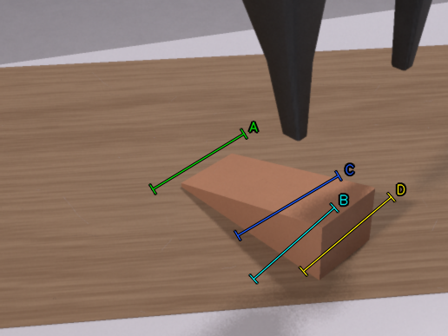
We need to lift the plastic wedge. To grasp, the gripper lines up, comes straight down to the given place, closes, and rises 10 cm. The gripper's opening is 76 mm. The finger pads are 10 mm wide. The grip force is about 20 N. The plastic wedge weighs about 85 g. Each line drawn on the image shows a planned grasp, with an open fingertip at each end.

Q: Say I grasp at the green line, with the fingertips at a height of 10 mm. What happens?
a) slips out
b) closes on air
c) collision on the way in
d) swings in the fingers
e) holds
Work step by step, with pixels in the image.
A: Open fingertips: [152, 189] and [243, 133]
Way in: clear.
Between the pads: nothing. They close 6 mm short of it.
Answer: b
